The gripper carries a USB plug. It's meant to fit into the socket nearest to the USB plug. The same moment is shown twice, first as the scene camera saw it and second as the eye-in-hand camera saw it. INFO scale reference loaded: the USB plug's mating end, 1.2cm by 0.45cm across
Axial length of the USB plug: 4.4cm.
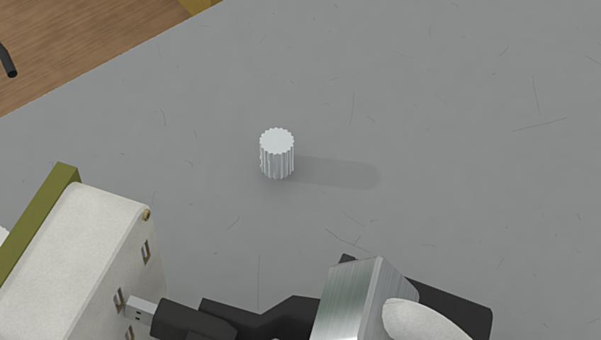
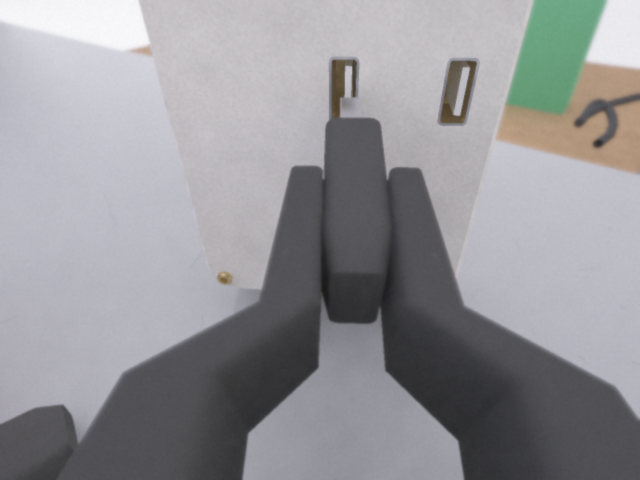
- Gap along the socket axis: 2 mm
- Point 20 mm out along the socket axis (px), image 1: [165, 317]
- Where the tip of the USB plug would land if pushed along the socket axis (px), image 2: [350, 119]
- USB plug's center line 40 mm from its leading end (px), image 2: [354, 275]
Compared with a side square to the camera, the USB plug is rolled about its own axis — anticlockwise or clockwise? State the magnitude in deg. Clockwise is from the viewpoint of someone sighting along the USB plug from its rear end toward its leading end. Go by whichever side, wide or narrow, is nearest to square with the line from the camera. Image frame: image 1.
Clockwise, 25°
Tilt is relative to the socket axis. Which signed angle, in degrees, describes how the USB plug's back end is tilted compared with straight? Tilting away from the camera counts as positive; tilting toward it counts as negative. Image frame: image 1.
+13°
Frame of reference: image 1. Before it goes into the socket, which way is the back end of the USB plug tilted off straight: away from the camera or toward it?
The back end is tilted 13° away from the camera.
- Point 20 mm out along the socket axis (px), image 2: [335, 130]
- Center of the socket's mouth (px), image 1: [119, 300]
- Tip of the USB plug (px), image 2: [349, 122]
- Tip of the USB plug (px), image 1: [126, 305]
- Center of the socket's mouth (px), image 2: [343, 91]
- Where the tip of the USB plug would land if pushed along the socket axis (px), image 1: [123, 304]
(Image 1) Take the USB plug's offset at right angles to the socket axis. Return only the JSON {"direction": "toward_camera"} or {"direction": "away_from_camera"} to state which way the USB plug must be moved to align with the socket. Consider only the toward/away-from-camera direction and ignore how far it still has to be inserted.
{"direction": "toward_camera"}
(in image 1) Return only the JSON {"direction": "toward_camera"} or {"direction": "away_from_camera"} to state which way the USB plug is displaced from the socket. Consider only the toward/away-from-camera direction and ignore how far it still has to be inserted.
{"direction": "away_from_camera"}
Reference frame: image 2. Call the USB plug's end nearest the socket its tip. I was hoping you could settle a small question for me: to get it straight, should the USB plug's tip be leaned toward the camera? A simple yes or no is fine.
No
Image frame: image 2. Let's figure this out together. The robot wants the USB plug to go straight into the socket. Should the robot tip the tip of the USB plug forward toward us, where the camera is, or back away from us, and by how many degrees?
Back away from us, 11 degrees.
